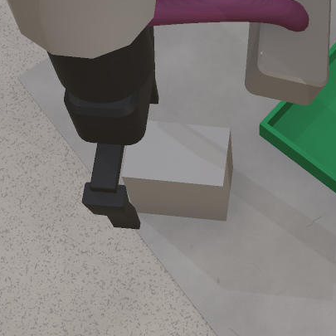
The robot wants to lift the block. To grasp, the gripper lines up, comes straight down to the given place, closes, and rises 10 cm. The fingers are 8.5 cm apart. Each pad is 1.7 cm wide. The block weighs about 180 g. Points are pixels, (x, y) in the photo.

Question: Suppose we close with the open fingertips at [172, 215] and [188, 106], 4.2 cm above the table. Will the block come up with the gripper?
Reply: Yes
